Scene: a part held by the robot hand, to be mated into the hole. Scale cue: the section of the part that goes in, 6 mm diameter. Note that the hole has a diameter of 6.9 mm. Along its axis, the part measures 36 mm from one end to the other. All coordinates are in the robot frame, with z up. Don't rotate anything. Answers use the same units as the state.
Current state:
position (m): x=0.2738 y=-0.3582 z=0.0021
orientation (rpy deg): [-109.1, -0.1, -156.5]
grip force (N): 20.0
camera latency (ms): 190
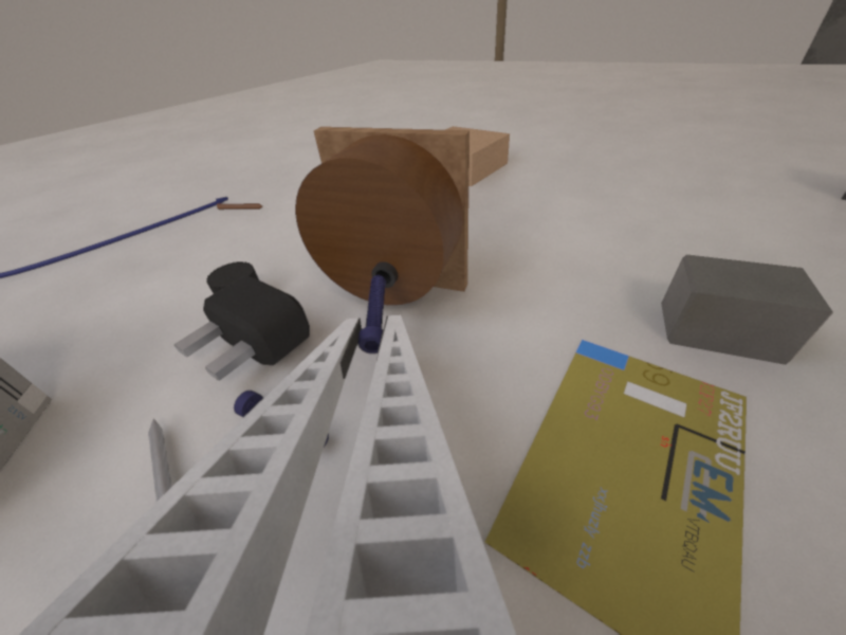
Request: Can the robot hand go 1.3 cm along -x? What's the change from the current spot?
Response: x=-0.0130 y=0.0000 z=0.0000
